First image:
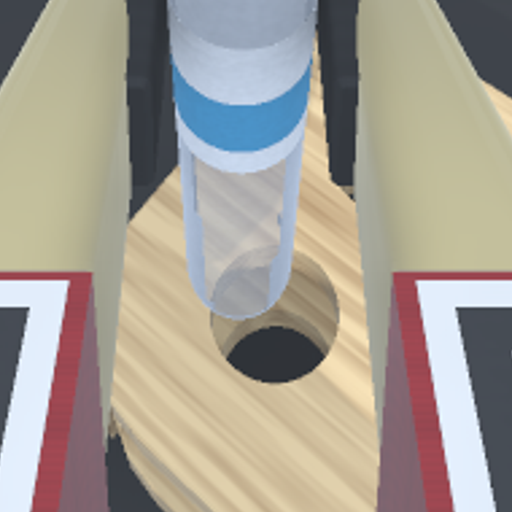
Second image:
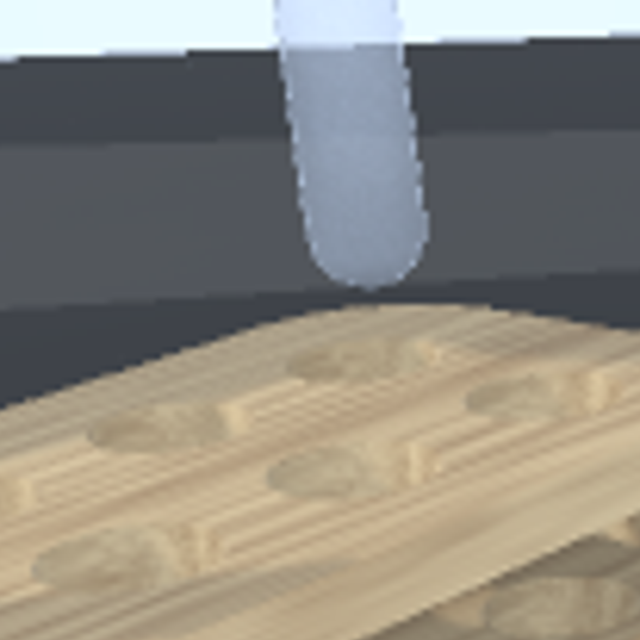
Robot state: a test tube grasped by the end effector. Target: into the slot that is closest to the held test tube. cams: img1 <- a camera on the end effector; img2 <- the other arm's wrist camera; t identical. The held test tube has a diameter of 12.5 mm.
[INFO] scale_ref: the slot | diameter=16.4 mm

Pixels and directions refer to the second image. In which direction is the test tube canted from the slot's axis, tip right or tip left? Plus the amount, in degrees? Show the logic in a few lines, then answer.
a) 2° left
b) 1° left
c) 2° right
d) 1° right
Tip at (374, 284)
20 mm back along its center line: (348, 98)
If it were straight, that would be at (356, 97)
The difference has a component of 8.0 px left
At about 9.72 px/mm, that's 8.0 / 9.72 = 0.8 mm
Its upper end leans asin(0.8 / 20) = 2° that way, so its tip points right
So: c
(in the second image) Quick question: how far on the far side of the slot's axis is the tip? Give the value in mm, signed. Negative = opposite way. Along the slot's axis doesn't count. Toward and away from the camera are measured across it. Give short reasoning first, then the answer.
The second image: tip at (374, 284), slot at (362, 360)
The first image: tip at (239, 278), slot at (274, 311)
Let g be the gap along the axis, d the offset away from the second image's camera, and s the offset to the right in the second image
s ≈ 2.0 mm
In the second image it looks 7.9 mm out along the axis: 0.96 g + 0.27 d = 7.9
In the first image it looks -4.2 mm across the axis (right is positive): -0.99 d - 0.15 s = -4.2
Solving: g = 7.1 mm, d = 3.9 mm
So: +3.9
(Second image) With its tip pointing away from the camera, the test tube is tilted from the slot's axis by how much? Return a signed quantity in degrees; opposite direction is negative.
+2
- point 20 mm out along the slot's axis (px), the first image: (272, 245)
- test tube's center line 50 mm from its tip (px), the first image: (241, 82)
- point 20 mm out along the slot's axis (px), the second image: (344, 173)
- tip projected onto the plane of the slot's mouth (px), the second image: (380, 348)
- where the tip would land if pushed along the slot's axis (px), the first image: (240, 300)
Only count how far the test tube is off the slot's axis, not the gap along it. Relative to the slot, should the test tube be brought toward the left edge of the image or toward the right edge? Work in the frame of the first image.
It should be brought toward the right edge.
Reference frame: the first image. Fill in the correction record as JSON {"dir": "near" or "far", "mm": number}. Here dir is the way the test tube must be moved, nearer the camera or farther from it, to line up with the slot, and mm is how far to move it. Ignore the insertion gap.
{"dir": "near", "mm": 1.5}
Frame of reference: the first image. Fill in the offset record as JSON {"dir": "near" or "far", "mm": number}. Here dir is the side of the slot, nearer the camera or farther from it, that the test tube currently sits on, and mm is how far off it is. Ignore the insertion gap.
{"dir": "far", "mm": 1.5}
